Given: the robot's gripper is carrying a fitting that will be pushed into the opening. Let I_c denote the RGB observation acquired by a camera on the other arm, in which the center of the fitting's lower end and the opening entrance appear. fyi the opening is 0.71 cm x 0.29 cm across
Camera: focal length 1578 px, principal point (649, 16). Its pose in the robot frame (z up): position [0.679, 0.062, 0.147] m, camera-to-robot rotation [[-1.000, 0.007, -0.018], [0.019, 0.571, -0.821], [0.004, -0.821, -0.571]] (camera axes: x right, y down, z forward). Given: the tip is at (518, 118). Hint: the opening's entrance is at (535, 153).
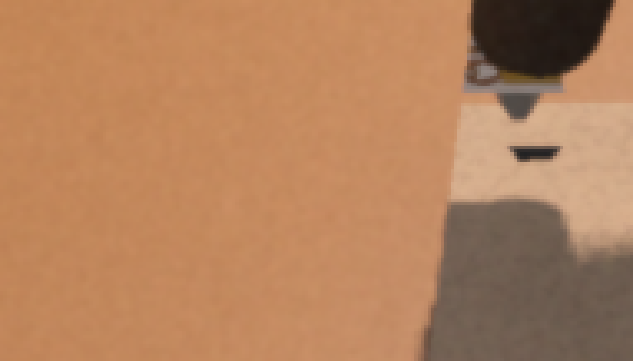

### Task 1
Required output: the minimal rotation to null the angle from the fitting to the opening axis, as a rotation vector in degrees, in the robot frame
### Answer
[0, 0, 0]
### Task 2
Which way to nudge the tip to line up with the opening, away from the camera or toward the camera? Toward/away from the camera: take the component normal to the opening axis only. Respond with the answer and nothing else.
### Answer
away
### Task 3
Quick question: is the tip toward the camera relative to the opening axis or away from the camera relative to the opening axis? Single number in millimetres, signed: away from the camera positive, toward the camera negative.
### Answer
-4
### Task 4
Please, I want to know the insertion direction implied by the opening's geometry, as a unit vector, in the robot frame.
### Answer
[0.00, 0.00, -1.00]
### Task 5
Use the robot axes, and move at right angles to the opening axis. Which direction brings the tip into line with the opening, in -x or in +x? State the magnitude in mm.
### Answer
-x, 2 mm
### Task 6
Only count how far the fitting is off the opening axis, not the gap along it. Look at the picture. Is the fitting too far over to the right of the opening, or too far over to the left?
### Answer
left
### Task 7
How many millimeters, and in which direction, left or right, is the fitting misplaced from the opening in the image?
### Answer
2 mm, left
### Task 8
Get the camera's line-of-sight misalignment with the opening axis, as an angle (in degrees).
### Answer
50.3 degrees
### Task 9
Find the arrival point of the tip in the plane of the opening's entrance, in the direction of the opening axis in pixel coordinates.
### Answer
(521, 171)
